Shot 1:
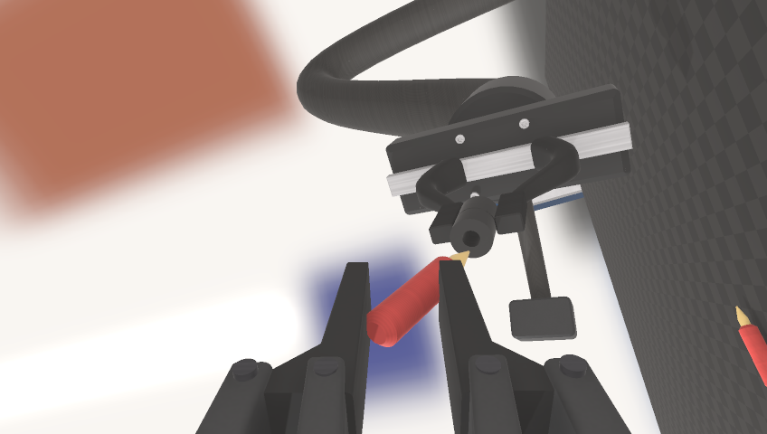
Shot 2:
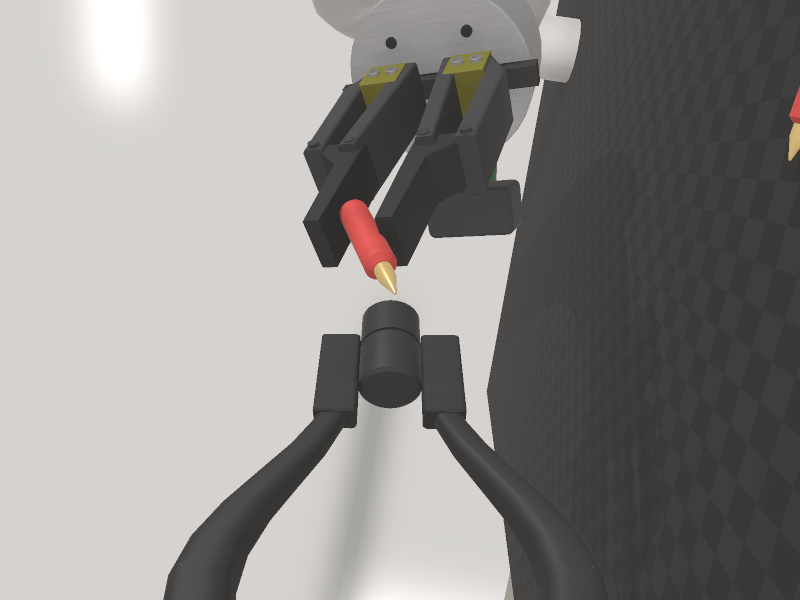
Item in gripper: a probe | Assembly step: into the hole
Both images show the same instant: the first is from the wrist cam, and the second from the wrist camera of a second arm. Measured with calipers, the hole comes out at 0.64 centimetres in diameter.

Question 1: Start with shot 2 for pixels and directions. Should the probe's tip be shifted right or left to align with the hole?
left

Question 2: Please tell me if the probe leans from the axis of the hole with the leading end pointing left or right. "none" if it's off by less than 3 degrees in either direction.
right

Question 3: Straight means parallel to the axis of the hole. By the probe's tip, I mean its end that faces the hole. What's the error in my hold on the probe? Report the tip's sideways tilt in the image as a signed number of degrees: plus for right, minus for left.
17°

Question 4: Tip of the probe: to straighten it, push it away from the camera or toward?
Away

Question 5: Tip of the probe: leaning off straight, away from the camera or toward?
Toward
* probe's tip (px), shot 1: (468, 251)
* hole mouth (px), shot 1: (471, 238)
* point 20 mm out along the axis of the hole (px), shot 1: (461, 265)
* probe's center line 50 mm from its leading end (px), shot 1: (378, 331)
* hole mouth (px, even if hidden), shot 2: (390, 321)
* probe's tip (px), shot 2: (395, 293)
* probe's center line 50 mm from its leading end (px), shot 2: (352, 211)
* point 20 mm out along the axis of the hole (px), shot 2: (391, 274)
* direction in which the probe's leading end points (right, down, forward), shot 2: [0.30, 0.58, -0.76]
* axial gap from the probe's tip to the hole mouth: 12 mm
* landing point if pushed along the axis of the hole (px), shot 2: (395, 323)
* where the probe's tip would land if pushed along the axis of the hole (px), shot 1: (474, 236)

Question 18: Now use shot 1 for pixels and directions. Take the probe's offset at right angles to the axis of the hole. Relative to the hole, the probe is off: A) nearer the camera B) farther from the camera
A

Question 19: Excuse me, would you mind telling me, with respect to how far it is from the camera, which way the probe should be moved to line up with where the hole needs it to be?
Farther from the camera
